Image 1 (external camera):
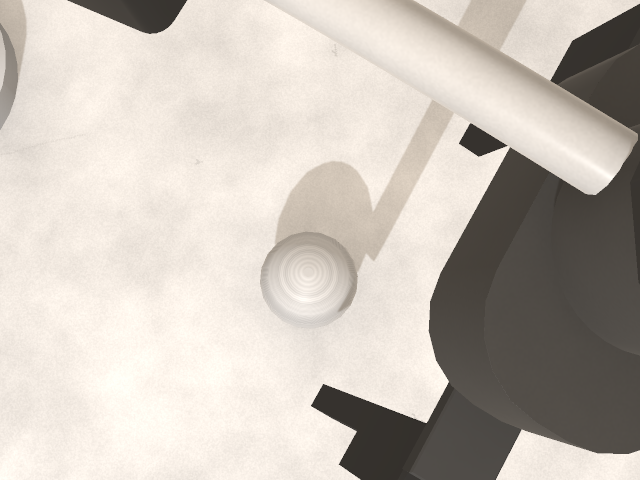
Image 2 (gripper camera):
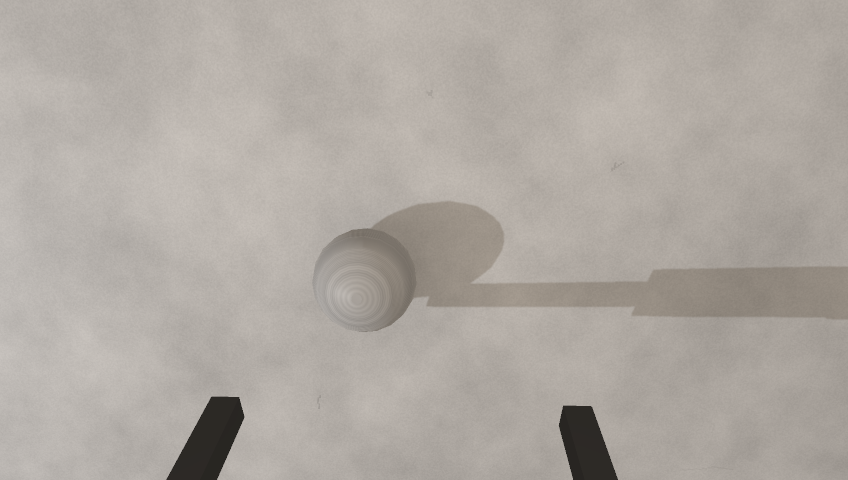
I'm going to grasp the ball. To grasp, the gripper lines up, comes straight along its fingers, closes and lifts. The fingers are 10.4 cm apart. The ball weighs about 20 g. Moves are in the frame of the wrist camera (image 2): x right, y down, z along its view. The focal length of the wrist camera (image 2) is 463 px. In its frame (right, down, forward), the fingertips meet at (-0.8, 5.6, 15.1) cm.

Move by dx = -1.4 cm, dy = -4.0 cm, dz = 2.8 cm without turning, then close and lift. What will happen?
It's held firmly, and lifts cleanly.
